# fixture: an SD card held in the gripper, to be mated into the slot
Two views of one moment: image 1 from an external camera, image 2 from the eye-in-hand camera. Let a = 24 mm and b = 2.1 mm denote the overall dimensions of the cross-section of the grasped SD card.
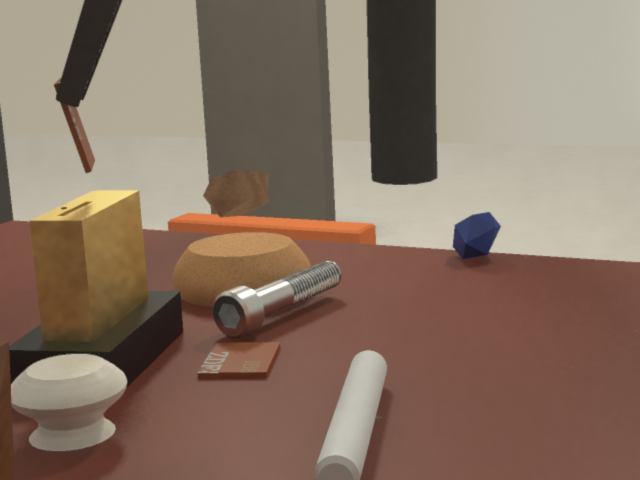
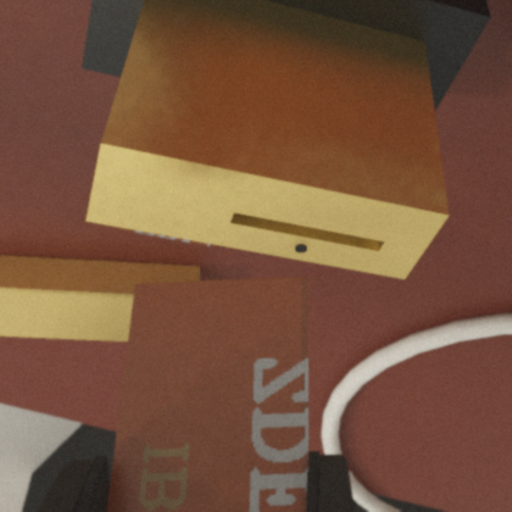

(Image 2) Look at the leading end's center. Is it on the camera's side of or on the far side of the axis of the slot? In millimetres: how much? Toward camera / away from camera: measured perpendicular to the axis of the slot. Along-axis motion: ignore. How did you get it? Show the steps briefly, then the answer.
Image 2: leading end at [222, 282], slot at [308, 232]
Image 1: leading end at [90, 167], slot at [75, 208]
Let g be the gap along the axis, d the offset away from image 2's camera, and s the offset to the right in image 2
s ≈ -12.1 mm
In image 2 it looks 7.0 mm out along the axis: 0.81 g + 0.59 d + 0.04 s = 7.0
In image 1 it looks 6.8 mm across the axis (right is positive): -0.98 d - 0.21 s = 6.8
Solving: g = 12.4 mm, d = -4.3 mm
Final answer: Camera's side, 4.3 mm
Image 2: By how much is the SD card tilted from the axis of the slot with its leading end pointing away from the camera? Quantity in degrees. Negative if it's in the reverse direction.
-14
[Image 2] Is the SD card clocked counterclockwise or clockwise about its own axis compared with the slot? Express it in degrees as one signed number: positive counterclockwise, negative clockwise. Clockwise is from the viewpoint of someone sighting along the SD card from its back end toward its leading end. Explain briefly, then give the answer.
Across its leading end, its midline runs from [136, 285] to [308, 279]
Matched to the slot, that would run from [135, 275] to [304, 288]
So it's rolled about 20° counterclockwise
Final answer: 20
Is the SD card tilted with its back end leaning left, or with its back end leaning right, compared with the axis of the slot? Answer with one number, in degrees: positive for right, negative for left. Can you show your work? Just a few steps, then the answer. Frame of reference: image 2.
Leading end at [222, 282]
20 mm back along its center line: [213, 437]
If it were straight, that would be at [205, 425]
The difference has a component of 7.5 px right
At about 8.17 px/mm, that's 7.5 / 8.17 = 0.9 mm
Its back end leans asin(0.9 / 20) = 3° that way, so its leading end points left
Final answer: 3
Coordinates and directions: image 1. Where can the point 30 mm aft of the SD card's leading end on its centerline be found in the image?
[61, 85]
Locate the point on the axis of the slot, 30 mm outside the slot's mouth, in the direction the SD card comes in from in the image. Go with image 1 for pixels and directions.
[66, 122]
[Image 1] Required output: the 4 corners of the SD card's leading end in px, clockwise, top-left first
[89, 162], [95, 160], [91, 172], [85, 173]
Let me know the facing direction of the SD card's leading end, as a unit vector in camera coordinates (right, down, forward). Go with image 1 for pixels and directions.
[0.28, 0.92, 0.27]
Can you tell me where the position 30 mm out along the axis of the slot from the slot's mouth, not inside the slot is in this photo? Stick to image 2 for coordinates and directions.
[303, 424]
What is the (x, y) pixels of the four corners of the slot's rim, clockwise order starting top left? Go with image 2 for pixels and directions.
[234, 212], [385, 241], [378, 251], [229, 223]
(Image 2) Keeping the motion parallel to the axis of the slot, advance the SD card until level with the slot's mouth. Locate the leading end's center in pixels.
[231, 211]
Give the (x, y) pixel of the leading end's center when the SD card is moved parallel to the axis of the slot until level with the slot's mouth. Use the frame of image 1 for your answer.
[94, 201]
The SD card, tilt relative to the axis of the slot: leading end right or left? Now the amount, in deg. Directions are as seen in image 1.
Right, 14°
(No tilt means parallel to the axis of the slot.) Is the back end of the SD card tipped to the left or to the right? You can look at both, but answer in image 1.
left
